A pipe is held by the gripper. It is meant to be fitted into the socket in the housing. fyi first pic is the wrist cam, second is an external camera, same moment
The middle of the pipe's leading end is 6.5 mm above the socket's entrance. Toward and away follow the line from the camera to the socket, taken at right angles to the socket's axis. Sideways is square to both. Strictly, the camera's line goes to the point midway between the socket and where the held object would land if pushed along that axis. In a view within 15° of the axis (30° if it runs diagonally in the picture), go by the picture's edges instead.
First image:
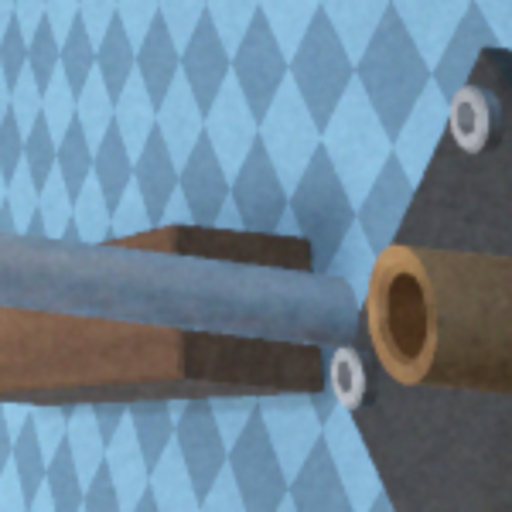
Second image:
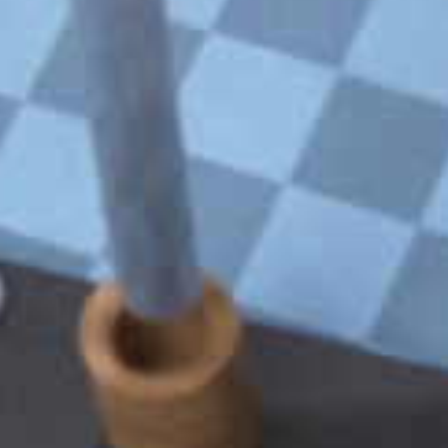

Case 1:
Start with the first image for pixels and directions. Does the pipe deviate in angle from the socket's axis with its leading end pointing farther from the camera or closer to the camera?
farther
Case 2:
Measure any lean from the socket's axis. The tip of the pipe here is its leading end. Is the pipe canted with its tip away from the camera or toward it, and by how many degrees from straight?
Tip away from the camera, 4°
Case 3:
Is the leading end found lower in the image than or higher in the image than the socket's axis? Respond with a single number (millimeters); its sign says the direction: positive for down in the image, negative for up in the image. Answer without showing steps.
0
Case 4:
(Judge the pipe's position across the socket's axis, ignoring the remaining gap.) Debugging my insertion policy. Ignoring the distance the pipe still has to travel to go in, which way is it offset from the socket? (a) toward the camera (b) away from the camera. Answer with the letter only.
a
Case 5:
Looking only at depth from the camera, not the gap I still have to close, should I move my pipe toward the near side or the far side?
Toward the far side.
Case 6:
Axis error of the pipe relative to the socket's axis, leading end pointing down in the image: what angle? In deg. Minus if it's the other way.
1
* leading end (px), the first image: [339, 312]
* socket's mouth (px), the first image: [401, 313]
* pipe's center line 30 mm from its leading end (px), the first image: [43, 273]
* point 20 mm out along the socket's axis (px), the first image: [200, 292]
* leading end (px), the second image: [157, 284]
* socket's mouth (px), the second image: [159, 328]
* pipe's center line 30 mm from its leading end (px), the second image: [121, 28]
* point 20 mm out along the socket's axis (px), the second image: [121, 184]
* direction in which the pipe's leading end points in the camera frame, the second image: [-0.05, 0.42, 0.90]
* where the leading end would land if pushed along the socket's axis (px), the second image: [169, 329]
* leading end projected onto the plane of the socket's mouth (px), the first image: [405, 319]
